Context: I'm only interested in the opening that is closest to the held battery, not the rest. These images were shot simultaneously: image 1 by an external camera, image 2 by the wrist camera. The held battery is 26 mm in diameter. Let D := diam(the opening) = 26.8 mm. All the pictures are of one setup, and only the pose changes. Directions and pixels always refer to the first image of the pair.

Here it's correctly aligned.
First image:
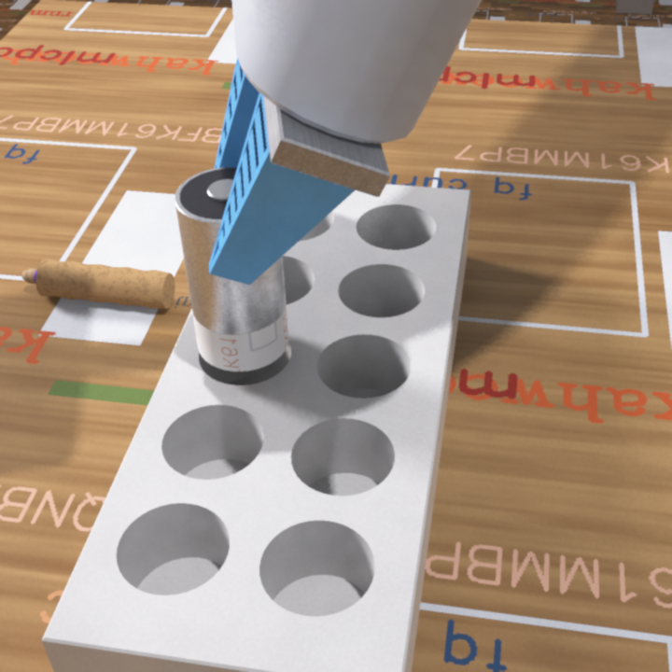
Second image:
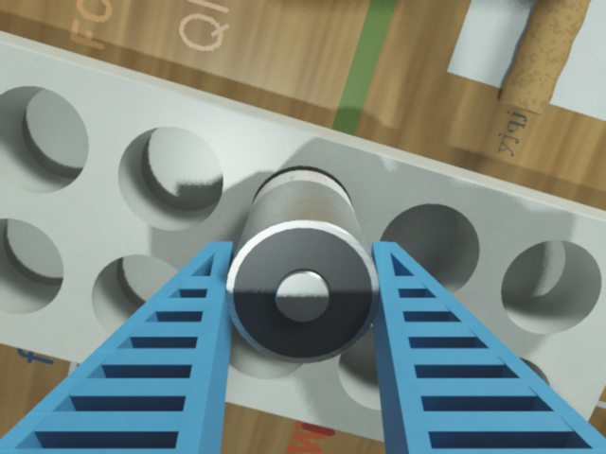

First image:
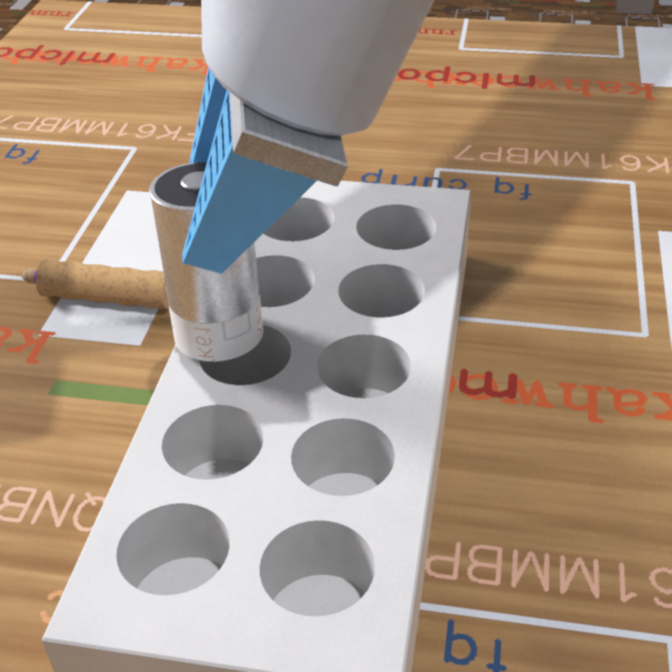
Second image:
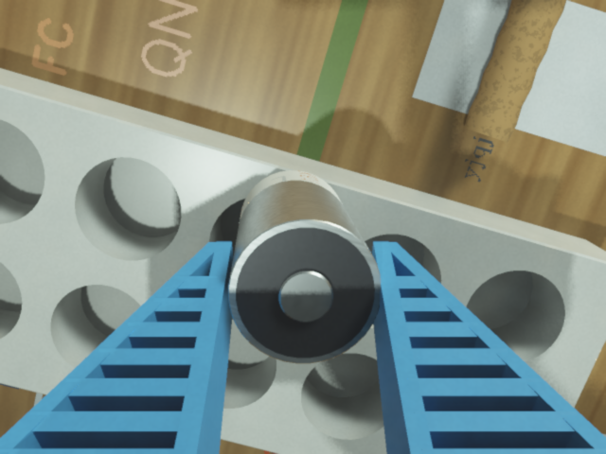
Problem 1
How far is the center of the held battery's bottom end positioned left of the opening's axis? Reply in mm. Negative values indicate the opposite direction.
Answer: 6.7

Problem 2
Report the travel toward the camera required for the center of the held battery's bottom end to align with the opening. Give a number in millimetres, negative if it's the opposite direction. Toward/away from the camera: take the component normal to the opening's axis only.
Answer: 8.4

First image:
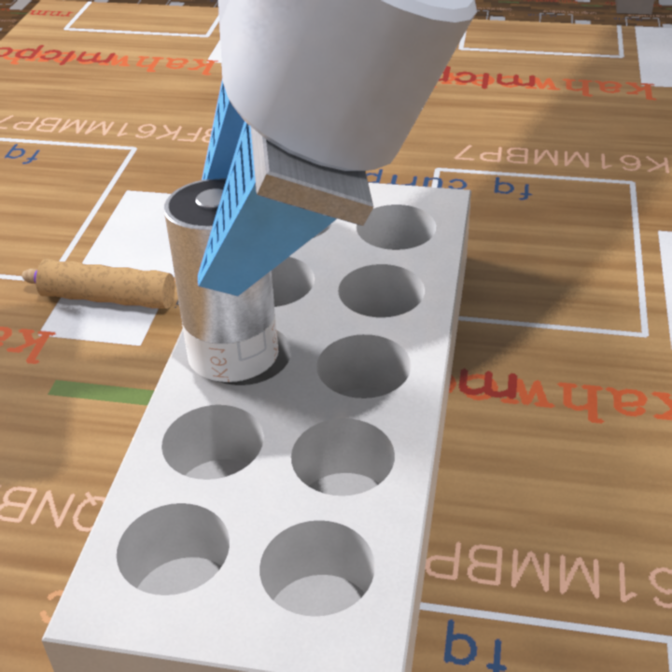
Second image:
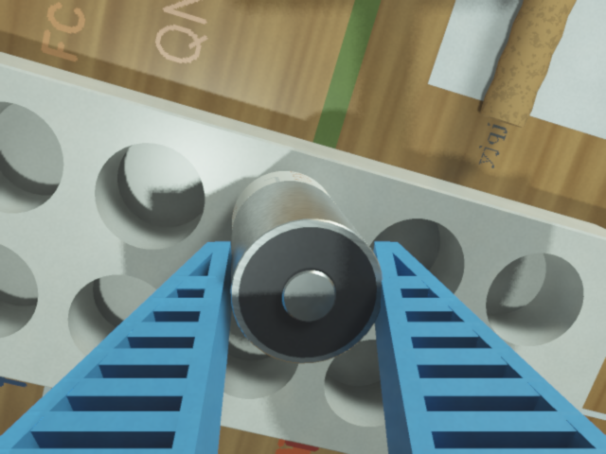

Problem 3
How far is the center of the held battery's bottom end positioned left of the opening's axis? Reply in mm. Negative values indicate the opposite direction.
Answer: 3.3

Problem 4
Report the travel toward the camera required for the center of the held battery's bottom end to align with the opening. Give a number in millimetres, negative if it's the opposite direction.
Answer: -0.3

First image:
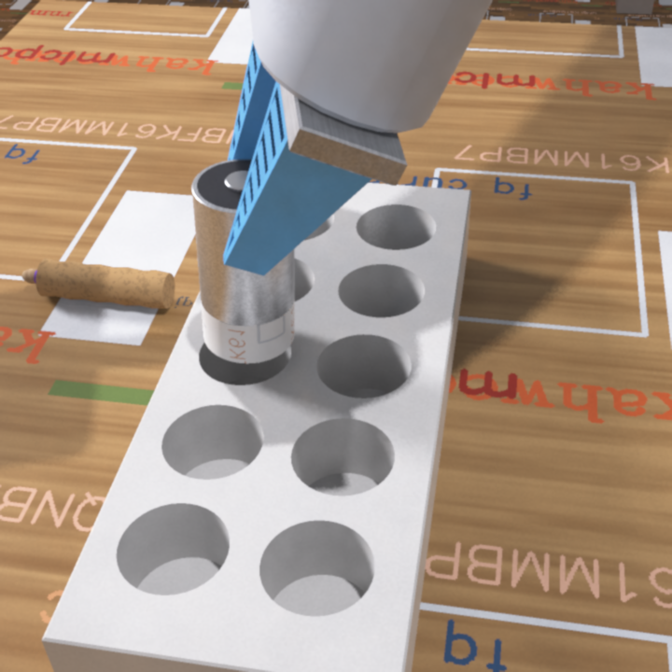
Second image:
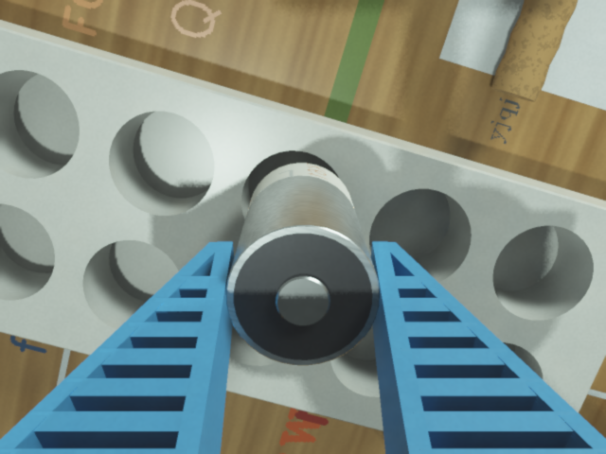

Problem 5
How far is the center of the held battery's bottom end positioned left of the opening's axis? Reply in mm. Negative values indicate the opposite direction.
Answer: -1.9

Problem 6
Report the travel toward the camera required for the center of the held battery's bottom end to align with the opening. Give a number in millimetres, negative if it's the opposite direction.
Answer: 2.0

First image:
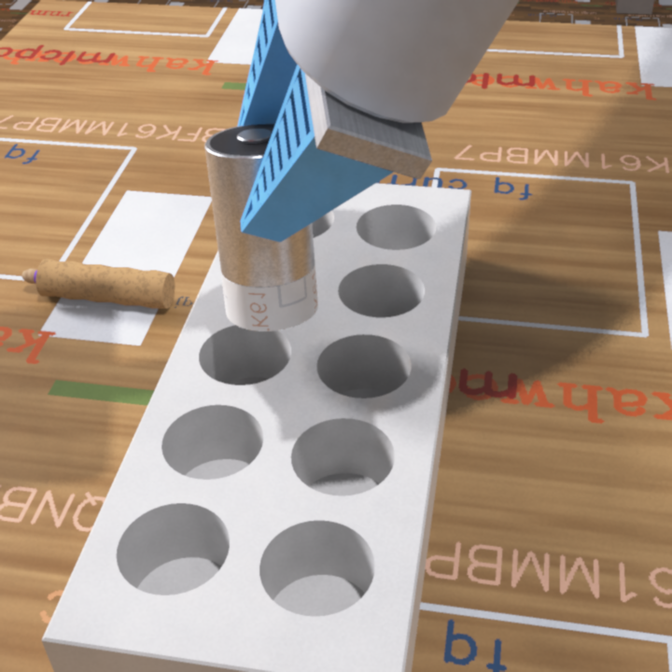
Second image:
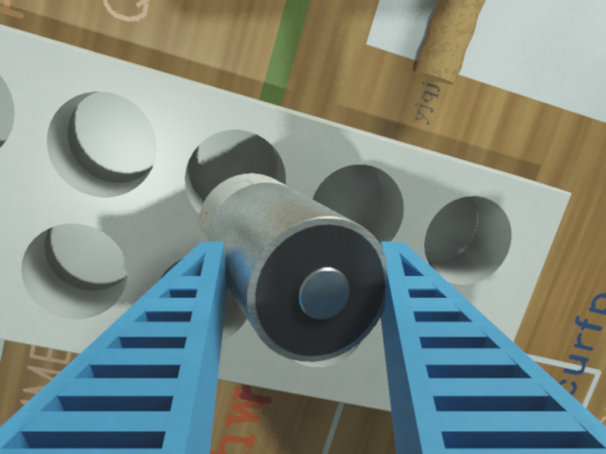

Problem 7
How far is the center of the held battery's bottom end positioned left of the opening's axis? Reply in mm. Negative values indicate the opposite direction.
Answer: -9.1

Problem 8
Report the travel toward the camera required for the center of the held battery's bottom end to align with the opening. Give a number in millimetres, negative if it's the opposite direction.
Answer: 2.3
